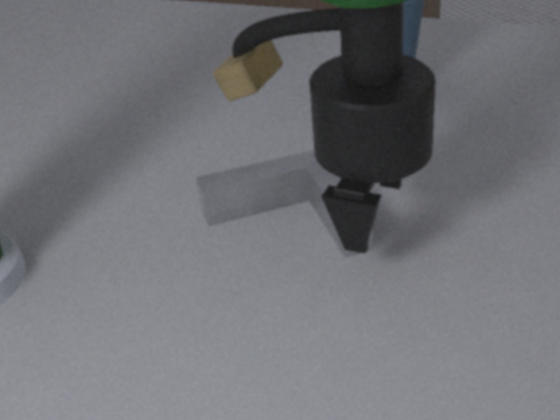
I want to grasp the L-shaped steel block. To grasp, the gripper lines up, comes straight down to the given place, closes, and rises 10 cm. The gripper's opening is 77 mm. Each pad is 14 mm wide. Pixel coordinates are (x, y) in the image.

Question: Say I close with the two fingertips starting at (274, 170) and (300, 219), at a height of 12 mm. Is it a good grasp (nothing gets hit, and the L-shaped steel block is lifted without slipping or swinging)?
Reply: Yes.
